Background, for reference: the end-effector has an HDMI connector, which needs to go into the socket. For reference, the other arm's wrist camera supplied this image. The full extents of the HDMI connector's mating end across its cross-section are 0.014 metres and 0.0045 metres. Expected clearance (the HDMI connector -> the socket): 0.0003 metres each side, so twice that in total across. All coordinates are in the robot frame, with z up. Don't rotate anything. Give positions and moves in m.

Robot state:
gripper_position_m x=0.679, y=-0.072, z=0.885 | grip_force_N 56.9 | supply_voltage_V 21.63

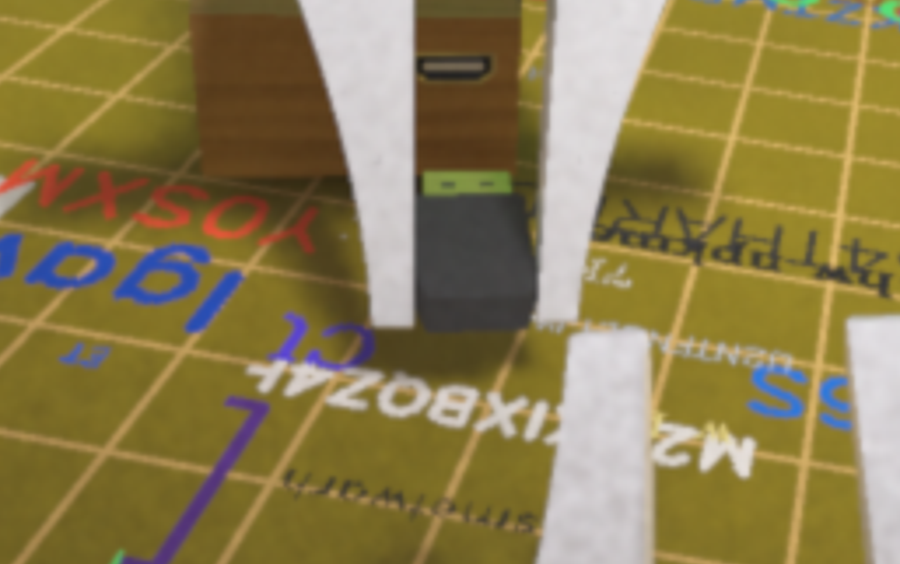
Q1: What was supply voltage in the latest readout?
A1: 21.63 V
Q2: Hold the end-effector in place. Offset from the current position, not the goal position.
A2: x=0.000, y=0.000, z=0.000
